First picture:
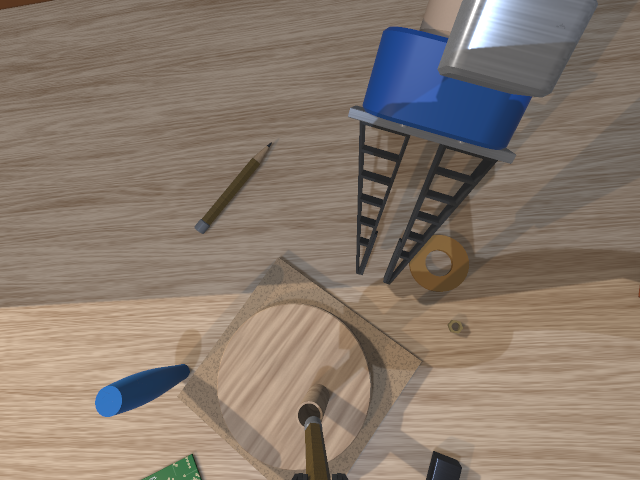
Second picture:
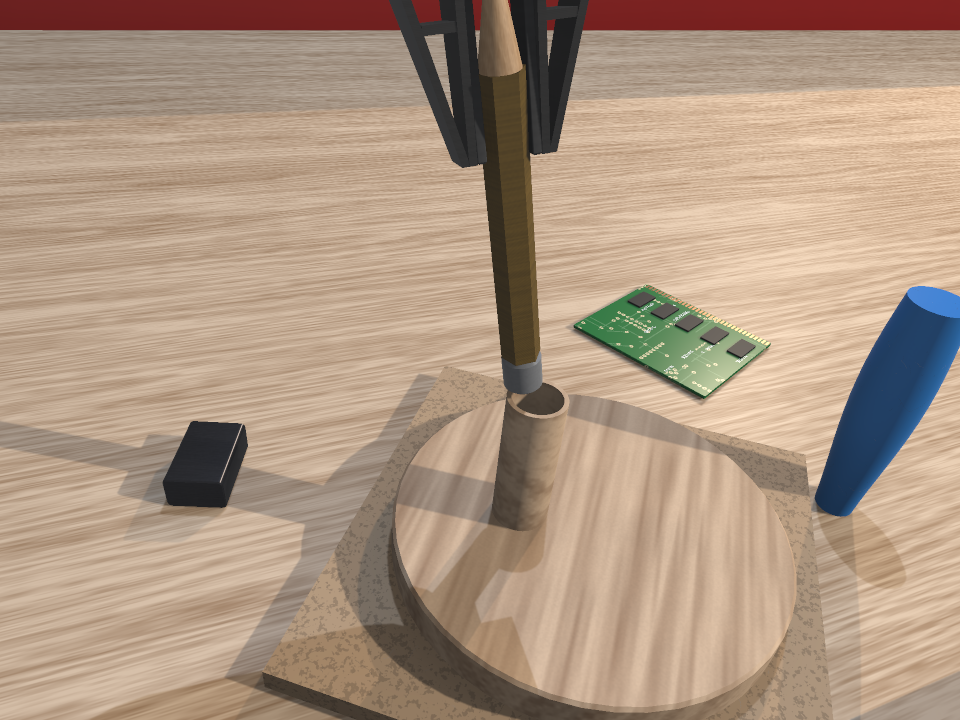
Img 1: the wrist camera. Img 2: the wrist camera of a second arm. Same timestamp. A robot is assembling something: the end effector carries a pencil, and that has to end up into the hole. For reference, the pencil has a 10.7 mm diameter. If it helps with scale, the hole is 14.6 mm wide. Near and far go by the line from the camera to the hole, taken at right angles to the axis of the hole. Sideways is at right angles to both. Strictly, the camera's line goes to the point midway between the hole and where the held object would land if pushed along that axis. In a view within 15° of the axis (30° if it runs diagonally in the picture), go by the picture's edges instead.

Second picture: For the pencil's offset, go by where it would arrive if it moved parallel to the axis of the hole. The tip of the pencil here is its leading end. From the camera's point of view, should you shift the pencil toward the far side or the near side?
The near side
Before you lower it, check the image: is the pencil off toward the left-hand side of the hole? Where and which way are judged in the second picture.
Yes
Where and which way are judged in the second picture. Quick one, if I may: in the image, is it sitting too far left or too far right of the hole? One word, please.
left
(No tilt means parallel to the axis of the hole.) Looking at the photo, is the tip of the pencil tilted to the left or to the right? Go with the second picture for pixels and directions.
To the right.
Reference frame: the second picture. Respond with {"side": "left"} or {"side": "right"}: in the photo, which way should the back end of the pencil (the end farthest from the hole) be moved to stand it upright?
{"side": "right"}
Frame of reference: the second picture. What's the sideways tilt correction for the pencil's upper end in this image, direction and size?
Right, 9°
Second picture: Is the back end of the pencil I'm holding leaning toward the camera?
Yes.
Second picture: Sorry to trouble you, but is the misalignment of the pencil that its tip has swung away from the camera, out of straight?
Yes
